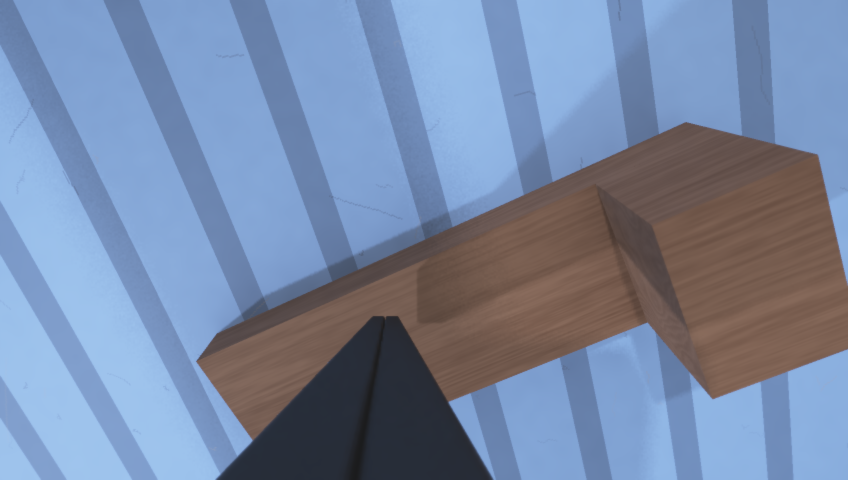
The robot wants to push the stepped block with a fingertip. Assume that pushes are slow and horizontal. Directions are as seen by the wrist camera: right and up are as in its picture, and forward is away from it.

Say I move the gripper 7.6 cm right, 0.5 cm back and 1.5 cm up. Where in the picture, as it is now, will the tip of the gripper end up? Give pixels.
[693, 282]

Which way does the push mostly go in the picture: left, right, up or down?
right

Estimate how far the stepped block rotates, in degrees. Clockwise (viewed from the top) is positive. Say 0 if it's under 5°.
0
